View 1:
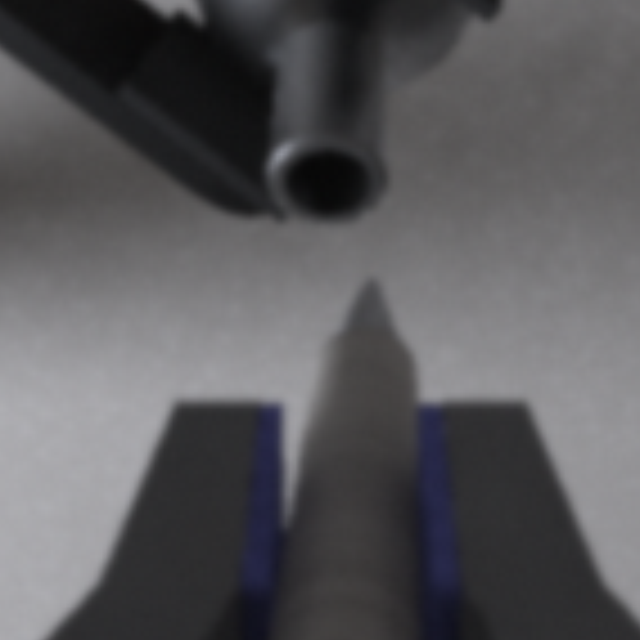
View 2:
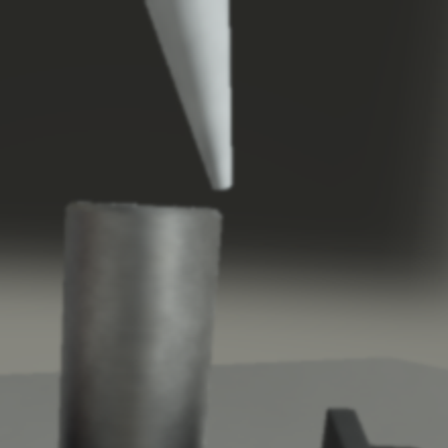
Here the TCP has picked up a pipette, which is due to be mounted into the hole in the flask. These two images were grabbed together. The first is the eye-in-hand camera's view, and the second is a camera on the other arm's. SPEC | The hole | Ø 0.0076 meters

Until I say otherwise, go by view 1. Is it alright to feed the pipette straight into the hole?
Not yet. Tilt the pipette's rear end 2 degrees right and 22 degrees away from the camera, pivoting on its tip. Move the pipette 4 mm left and 10 mm towards the camera. Then push it straight in.
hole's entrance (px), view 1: (327, 183)
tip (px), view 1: (371, 285)
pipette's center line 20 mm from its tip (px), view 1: (364, 389)
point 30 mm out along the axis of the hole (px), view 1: (316, 472)
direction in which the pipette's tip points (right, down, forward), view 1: [0.04, -0.17, 0.98]
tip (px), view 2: (222, 186)
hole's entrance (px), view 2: (144, 206)
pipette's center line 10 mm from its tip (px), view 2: (196, 44)
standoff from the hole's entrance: 2 mm
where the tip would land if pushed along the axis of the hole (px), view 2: (220, 208)
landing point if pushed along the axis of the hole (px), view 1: (371, 272)

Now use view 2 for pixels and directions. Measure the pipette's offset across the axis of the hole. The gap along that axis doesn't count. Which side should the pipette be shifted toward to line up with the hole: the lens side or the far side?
the lens side

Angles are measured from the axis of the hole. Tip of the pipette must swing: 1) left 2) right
1
